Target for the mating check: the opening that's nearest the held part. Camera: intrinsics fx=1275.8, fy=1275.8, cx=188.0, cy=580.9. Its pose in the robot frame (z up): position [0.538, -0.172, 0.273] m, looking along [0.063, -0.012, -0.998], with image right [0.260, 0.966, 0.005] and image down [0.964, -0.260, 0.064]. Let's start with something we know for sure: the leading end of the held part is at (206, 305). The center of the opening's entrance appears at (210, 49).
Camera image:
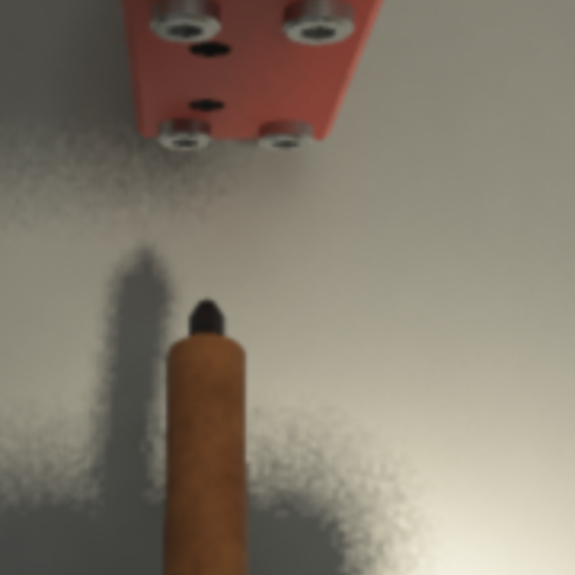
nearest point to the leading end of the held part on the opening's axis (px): (206, 301)
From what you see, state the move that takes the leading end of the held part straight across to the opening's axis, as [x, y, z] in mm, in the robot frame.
[0.0, -0.1, 2.1]
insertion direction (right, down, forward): [0.01, -1.00, -0.06]
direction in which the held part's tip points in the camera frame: [0.01, -0.92, 0.38]
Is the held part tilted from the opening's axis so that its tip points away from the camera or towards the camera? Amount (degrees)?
away, 26.1°
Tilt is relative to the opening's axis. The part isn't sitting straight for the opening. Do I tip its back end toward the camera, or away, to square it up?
Away
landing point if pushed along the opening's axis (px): (210, 57)
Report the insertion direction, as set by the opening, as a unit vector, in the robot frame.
[-0.96, 0.27, 0.00]
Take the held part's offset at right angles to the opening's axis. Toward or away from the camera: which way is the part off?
Away from the camera
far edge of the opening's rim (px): (209, 56)
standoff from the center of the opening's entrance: 23.1 mm
